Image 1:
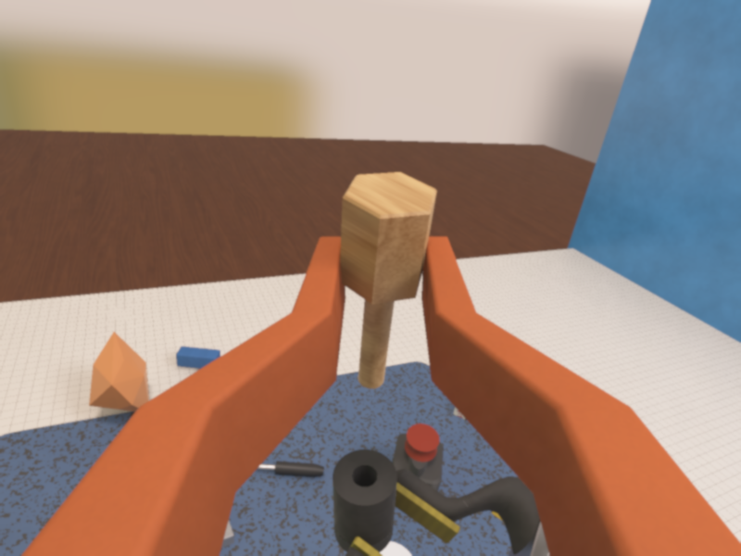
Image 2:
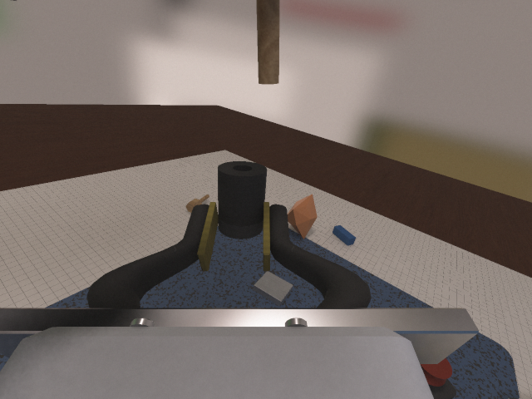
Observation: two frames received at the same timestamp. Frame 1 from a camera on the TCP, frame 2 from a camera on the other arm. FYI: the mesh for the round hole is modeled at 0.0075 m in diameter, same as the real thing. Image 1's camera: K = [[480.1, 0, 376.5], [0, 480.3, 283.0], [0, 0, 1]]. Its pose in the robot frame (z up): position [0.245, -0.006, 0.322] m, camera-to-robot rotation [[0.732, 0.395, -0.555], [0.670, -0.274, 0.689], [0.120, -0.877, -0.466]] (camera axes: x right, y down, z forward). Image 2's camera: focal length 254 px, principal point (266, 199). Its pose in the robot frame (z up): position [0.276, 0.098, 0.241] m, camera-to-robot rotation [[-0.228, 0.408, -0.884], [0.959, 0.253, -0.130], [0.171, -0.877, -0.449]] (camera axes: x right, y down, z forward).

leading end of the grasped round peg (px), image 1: (371, 378)
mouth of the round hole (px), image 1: (364, 475)
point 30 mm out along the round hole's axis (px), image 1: (366, 402)
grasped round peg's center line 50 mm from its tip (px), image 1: (387, 223)
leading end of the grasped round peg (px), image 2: (268, 83)
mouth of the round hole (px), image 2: (242, 168)
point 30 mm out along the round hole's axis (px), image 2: (245, 82)
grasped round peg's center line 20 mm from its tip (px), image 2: (268, 12)
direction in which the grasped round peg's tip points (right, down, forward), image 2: [0.01, 0.86, 0.51]
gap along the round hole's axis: 30 mm
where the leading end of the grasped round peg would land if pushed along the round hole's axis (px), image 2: (263, 166)
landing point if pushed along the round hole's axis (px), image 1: (368, 451)

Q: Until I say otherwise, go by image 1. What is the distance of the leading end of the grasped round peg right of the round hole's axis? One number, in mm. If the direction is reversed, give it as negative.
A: 1

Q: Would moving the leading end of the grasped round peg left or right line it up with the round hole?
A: left

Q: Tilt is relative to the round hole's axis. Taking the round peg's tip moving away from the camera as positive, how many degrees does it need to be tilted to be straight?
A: -7°

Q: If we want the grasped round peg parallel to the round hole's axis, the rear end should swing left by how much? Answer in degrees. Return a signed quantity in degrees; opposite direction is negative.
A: 3

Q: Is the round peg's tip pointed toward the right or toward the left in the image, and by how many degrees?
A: Toward the left, 3°

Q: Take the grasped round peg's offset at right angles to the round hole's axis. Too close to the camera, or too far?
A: Too far.
